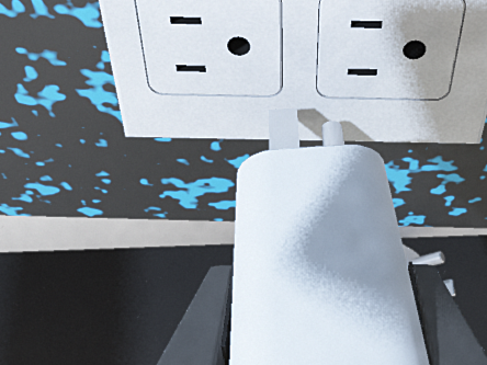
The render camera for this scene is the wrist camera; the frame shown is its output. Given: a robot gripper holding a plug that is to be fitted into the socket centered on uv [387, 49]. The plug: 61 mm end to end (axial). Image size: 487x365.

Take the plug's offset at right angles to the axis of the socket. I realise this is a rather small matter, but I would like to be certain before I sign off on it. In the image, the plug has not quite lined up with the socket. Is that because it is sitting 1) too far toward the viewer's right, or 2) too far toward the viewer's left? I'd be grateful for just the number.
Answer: 2
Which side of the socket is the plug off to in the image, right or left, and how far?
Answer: Left, 19.6 mm
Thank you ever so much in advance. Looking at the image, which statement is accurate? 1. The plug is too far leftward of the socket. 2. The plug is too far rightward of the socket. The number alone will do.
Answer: 1
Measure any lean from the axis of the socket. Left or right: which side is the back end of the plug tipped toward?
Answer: Right
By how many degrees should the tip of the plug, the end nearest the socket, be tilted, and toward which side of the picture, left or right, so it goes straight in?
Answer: 4° to the right
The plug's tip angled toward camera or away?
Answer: toward
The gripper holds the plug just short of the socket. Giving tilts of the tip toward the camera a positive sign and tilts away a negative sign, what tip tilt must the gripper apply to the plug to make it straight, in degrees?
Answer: -5°
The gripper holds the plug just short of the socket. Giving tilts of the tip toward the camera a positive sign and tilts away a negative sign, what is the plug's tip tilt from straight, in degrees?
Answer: +5°
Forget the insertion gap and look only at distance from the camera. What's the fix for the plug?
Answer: Move it toward the camera.
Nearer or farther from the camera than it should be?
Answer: farther
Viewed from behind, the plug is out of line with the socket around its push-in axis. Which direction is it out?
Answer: Counterclockwise
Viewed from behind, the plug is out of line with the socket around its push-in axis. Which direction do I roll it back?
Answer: Clockwise
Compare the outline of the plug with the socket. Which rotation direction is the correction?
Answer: Clockwise
